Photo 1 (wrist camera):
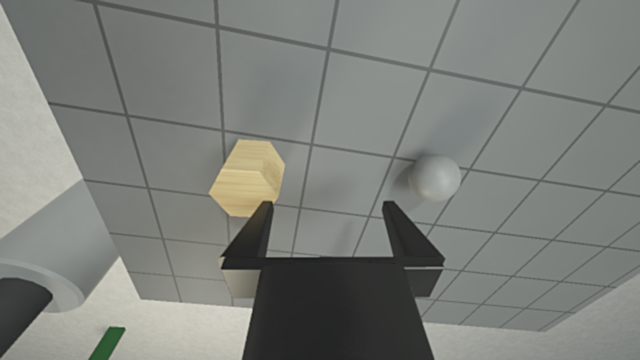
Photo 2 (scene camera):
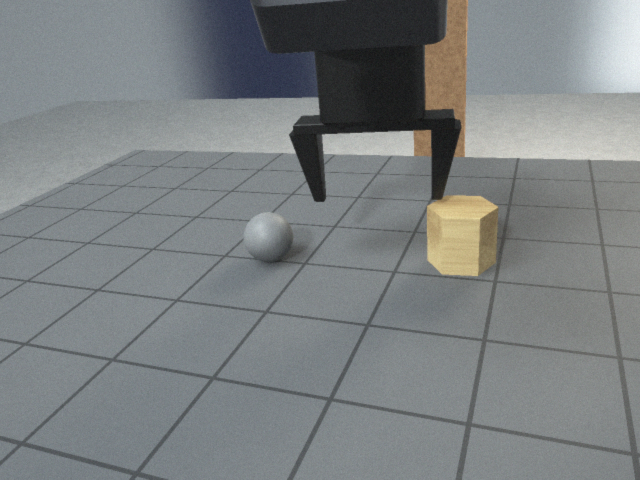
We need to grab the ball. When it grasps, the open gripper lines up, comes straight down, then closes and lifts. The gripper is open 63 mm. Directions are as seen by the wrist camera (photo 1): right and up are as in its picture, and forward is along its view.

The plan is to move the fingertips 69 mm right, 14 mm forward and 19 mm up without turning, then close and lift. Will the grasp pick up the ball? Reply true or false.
true

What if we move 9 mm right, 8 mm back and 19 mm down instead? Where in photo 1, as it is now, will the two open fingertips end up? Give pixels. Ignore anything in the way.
(287, 241) and (402, 241)
